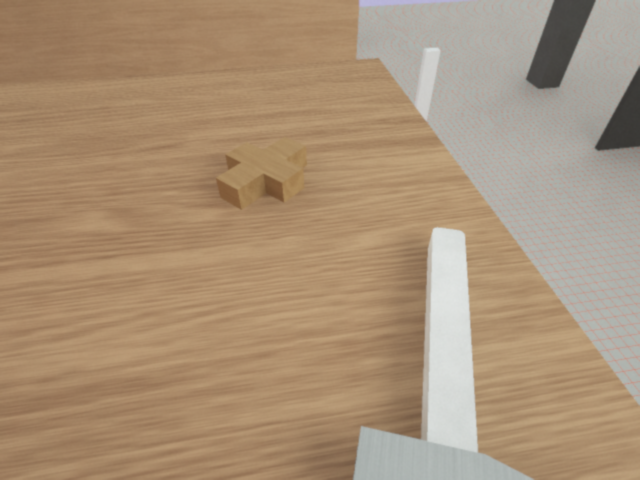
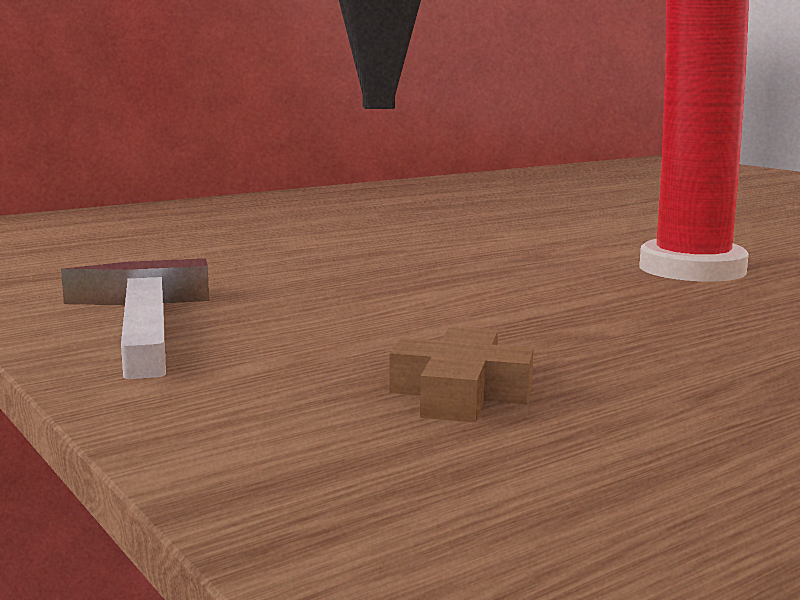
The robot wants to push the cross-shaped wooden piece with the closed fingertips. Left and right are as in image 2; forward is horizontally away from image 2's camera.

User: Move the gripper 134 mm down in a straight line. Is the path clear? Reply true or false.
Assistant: true
